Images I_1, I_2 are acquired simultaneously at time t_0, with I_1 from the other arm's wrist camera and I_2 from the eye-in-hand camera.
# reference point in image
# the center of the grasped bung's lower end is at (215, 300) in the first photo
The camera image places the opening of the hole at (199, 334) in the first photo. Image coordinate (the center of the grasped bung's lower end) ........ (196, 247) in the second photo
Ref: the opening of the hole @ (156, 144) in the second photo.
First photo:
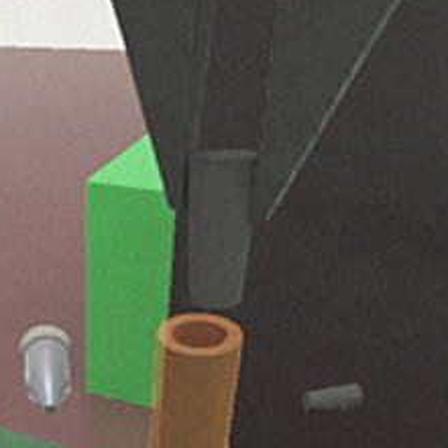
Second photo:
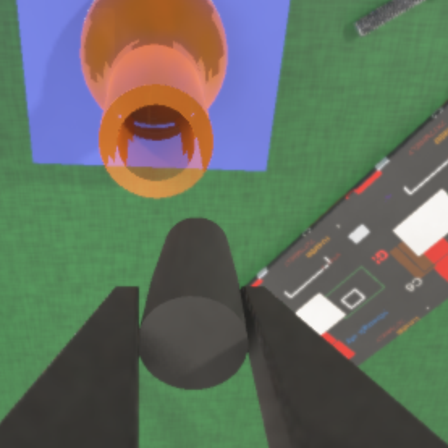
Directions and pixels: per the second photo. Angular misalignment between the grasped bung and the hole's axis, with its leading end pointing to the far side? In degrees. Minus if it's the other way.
6
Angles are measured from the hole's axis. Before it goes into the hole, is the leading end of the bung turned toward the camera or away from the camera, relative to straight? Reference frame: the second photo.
away
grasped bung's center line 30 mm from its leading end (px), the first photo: (223, 161)
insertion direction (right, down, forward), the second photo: [-0.05, -0.59, 0.80]
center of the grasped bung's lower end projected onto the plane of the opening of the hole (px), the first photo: (208, 362)
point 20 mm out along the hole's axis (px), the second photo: (157, 189)
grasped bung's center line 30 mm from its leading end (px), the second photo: (192, 341)
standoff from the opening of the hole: 16.8 mm
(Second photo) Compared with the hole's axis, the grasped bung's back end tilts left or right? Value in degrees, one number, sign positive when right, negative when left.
-4
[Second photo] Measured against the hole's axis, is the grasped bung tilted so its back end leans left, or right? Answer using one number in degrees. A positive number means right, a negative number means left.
-4
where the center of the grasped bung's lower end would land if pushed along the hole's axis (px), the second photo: (191, 205)
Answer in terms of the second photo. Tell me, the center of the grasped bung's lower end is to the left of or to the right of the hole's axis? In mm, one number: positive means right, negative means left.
5.5
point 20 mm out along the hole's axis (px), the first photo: (207, 260)
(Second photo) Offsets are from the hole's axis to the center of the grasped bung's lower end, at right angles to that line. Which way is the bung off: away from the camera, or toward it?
away
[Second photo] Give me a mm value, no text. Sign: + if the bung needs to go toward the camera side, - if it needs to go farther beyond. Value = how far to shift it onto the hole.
12.6
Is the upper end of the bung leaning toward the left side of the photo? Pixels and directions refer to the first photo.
Yes
